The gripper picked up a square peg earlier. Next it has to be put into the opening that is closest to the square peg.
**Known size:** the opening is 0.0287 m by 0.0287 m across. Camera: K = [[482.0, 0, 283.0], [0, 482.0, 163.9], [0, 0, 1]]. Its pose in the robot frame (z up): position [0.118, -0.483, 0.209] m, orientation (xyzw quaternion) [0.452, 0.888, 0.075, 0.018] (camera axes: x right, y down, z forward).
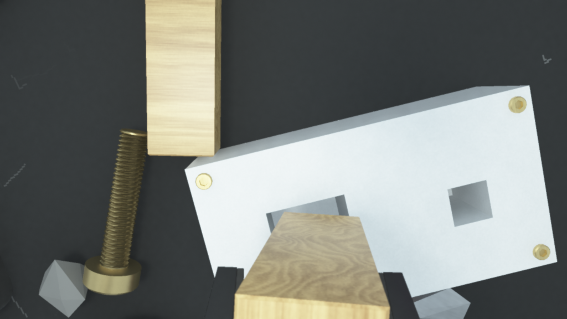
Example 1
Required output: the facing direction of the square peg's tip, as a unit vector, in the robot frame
[-0.01, 0.16, -0.99]

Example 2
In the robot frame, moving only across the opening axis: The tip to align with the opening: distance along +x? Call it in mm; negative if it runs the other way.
0.5

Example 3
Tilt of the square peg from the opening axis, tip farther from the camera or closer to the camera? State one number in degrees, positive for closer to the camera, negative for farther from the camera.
-7.1

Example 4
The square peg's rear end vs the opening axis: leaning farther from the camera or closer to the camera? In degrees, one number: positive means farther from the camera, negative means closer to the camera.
-7.1

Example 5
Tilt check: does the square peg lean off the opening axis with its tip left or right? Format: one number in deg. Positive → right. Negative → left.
5.8

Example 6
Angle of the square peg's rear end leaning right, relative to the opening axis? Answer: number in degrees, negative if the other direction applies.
-5.8

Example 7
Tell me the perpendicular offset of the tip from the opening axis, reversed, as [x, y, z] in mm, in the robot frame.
[0.5, -0.6, 0.0]

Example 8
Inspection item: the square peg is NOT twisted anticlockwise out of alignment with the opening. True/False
True

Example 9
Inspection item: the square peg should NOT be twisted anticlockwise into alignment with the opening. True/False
False
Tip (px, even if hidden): (319, 250)
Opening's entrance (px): (314, 241)
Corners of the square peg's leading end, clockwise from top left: (285, 213), (357, 218), (353, 288), (282, 282)
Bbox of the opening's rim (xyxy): [265, 194, 361, 287]
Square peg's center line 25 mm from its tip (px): (317, 271)
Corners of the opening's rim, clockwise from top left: (265, 213), (344, 194), (361, 269), (284, 287)
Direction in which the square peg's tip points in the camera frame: [0.10, -0.06, 0.99]
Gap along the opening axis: 10.1 mm
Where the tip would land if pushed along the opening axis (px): (316, 241)
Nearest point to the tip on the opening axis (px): (317, 250)
